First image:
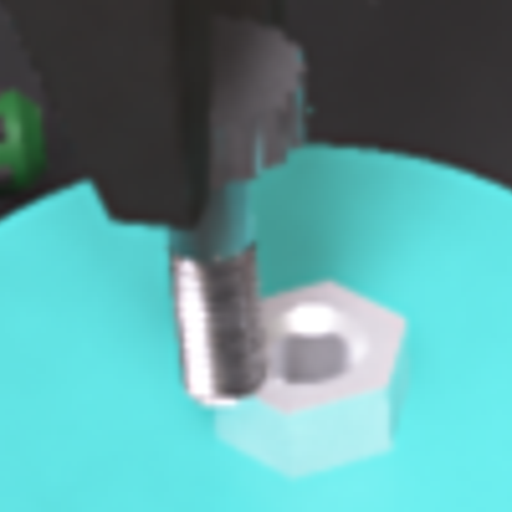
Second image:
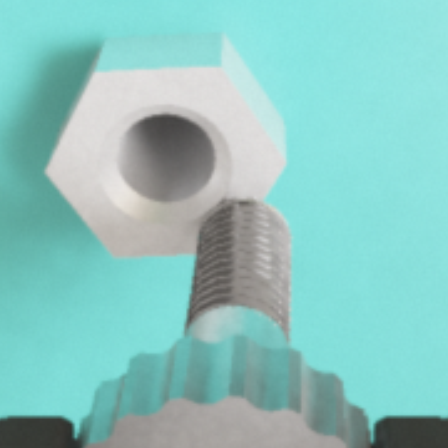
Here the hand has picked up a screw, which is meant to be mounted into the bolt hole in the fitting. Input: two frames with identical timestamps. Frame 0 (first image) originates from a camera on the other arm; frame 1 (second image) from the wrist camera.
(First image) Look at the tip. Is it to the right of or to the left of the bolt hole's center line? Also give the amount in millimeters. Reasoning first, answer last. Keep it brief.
Tip at (224,382), bolt hole at (309,345)
Gap along the axis ≈ 0.3 mm
Pushed straight in, it lands at (225,384)
Its miss has a component of 87.6 px to the left
Scale that way ≈ 8.5 px/mm
Offset = 87.6 / 8.5 = 10.3 mm
Answer: left, 10.3 mm
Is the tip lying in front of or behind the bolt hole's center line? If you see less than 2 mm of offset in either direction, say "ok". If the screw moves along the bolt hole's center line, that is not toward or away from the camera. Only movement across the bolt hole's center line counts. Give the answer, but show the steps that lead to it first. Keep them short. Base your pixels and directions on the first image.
The first image: tip at (224,382), bolt hole at (309,345)
The second image: tip at (245,236), bolt hole at (164,166)
Let g be the gap along the axis, d the offset away from the first image's camera, and s the offset to the right in the first image
s ≈ -10.3 mm
In the first image it looks -3.2 mm out along the axis: 0.76 g + 0.65 d + 0.01 s = -3.2
In the second image it looks 9.4 mm across the axis (right is positive): -0.88 d - 0.47 s = 9.4
Solving: g = 0.4 mm, d = -5.2 mm
Answer: in front
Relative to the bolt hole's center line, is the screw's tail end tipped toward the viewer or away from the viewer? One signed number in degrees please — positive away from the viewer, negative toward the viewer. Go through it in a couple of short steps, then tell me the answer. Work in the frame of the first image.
Tip at (224,382)
20 mm back along its center line: (211,246)
If it were straight, that would be at (209,250)
The difference has a component of 3.9 px away from the viewer
At about 5.43 px/mm, that's 3.9 / 5.43 = 0.7 mm
Its tail end leans asin(0.7 / 20) = 2° that way, so its tip points toward the viewer
Answer: 2
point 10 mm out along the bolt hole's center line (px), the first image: (303,282)
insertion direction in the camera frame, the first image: [-0.04, 0.81, 0.58]
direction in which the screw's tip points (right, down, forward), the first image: [-0.04, 0.83, 0.55]
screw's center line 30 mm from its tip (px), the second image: (230,410)
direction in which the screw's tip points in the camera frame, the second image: [0.06, -0.69, 0.73]
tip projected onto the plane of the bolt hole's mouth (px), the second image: (245,234)
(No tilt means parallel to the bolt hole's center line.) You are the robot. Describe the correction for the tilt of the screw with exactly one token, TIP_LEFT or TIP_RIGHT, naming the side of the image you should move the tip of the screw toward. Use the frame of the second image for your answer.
TIP_LEFT
